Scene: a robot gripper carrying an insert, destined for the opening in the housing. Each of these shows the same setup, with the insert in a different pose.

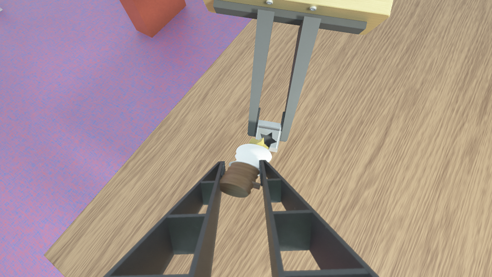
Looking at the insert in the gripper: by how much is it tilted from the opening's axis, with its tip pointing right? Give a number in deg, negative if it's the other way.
10
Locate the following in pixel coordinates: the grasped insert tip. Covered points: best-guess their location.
(259, 144)
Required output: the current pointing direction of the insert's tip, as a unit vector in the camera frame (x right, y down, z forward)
[0.27, -0.35, 0.90]

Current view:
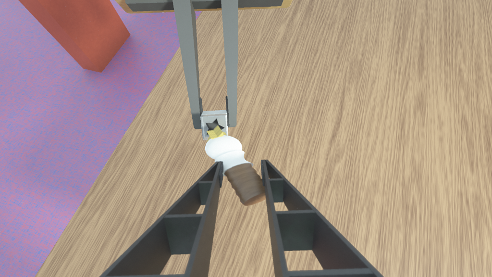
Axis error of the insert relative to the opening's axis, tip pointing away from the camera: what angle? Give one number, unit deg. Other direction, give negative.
-14
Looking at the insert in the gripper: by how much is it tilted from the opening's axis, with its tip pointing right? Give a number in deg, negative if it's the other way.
-27
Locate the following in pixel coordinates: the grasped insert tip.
(214, 134)
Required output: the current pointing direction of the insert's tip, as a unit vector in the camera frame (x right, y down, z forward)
[-0.45, -0.57, 0.69]

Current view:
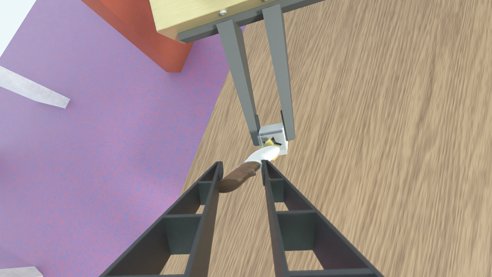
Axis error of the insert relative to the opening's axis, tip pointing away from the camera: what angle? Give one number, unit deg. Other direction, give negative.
4
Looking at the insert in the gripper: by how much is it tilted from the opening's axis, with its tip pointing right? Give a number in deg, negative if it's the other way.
17
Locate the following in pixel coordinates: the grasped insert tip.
(271, 148)
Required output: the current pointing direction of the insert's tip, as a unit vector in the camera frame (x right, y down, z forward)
[0.46, -0.28, 0.84]

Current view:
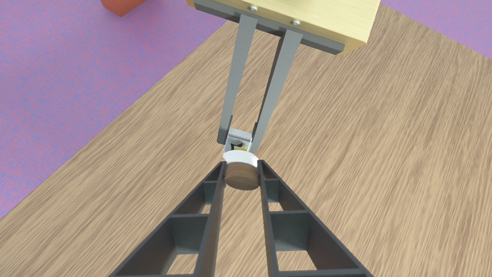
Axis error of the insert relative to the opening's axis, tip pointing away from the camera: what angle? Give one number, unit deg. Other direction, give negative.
10
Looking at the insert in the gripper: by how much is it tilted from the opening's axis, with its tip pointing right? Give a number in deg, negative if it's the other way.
-1
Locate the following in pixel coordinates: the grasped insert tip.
(241, 152)
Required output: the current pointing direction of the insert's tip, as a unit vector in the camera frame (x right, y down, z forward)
[-0.02, -0.20, 0.98]

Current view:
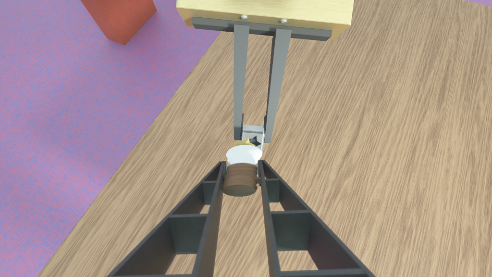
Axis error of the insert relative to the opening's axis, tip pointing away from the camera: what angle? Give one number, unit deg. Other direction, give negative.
2
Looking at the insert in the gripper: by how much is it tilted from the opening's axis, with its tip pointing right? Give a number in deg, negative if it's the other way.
3
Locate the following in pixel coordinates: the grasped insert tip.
(245, 145)
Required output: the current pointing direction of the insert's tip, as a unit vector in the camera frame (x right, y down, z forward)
[0.05, -0.35, 0.94]

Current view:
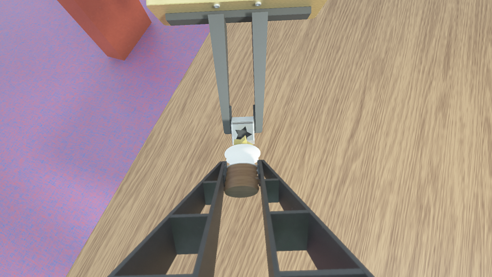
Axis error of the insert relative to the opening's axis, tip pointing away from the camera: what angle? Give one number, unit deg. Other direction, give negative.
0
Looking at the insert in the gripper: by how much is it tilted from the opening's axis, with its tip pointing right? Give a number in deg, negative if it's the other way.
0
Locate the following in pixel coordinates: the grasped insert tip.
(242, 144)
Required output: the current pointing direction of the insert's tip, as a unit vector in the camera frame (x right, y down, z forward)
[0.00, -0.37, 0.93]

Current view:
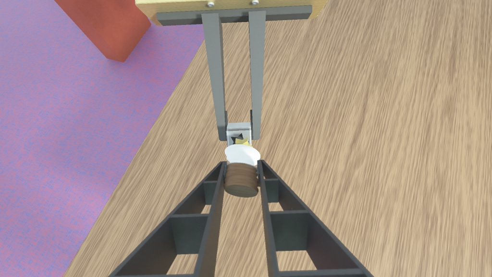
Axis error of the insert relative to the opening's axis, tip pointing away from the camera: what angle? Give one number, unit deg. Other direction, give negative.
0
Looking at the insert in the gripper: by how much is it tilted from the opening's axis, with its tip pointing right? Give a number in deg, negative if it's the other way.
0
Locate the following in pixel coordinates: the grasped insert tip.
(242, 144)
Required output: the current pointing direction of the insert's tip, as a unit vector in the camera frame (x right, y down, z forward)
[0.01, -0.36, 0.93]

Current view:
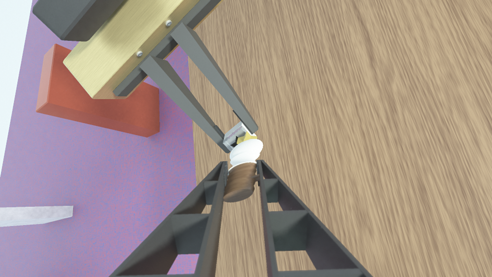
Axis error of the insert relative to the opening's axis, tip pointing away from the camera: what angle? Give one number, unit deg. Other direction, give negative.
-6
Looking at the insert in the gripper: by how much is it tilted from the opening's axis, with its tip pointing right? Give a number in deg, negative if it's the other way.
5
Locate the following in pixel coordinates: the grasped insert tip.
(248, 139)
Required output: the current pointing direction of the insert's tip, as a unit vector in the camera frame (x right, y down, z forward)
[0.09, -0.46, 0.88]
